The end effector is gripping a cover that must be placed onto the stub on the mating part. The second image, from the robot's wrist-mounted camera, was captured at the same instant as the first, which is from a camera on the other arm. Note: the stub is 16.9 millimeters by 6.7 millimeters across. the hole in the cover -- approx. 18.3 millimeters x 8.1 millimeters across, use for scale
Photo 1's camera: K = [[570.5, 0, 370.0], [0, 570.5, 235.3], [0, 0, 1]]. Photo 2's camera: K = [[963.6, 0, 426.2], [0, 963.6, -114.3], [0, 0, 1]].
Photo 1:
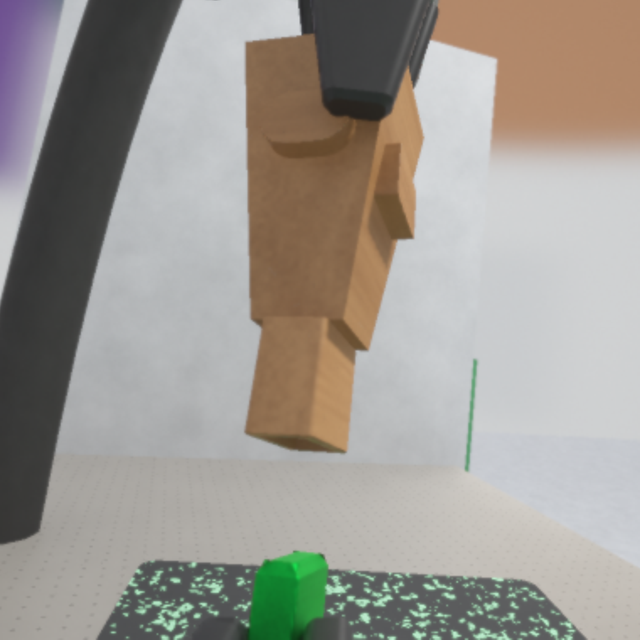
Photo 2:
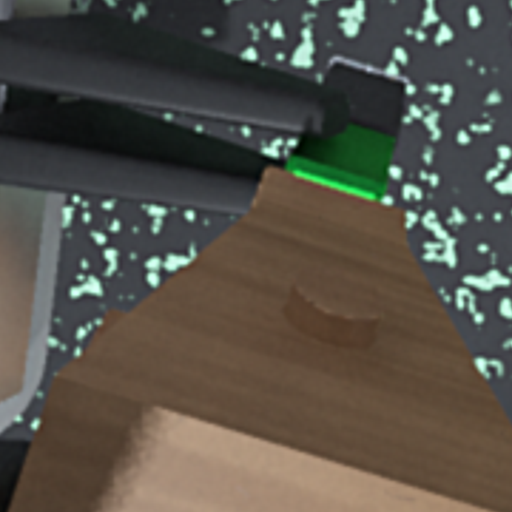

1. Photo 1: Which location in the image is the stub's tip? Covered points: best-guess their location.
(296, 556)
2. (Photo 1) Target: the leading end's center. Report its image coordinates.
(299, 444)
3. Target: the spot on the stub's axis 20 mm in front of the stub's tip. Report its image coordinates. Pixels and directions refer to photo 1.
(311, 422)
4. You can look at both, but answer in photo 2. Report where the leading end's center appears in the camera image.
(325, 223)
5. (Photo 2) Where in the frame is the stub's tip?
(331, 192)
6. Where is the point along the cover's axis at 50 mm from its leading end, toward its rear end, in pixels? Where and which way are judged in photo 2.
(286, 439)
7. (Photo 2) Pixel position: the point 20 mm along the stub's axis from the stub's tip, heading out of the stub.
(314, 244)
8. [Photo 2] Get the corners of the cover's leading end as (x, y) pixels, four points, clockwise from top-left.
(267, 164), (408, 210), (382, 282), (242, 237)
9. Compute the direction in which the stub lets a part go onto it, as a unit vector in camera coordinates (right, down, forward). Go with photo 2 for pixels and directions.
[0.02, -0.05, 1.00]
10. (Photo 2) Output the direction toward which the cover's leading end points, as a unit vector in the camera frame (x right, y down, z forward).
[-0.03, -0.06, 1.00]
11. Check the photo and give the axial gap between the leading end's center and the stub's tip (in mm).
16.4 mm
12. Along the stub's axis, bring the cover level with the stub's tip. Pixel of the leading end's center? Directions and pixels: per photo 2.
(338, 183)
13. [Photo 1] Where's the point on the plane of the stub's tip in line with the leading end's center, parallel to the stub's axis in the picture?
(286, 554)
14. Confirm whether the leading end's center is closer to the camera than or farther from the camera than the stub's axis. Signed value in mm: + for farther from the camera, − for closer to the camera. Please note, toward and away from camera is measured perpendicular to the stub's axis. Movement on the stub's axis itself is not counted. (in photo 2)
-1.8
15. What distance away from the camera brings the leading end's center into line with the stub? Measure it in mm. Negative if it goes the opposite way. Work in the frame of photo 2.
+1.8
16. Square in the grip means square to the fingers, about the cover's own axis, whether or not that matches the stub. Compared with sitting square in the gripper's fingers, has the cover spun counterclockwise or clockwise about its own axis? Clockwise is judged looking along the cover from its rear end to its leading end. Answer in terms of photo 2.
Clockwise
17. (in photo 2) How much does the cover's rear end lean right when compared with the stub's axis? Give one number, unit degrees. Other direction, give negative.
+3
